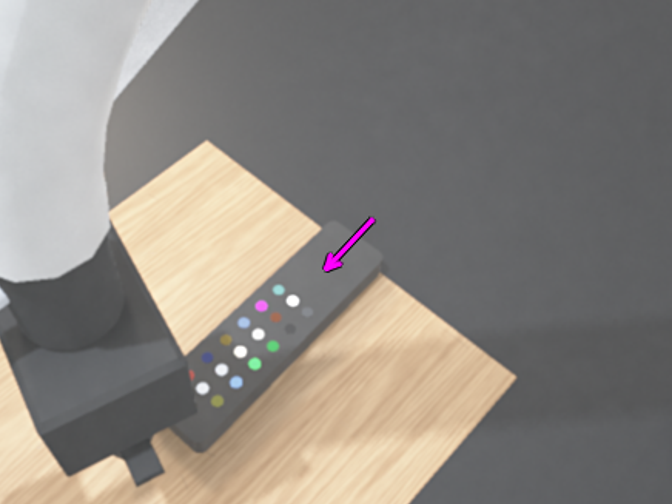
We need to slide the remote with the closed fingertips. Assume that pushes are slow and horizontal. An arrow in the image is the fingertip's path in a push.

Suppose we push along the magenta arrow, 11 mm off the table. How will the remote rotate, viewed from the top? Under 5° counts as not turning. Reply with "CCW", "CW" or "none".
none
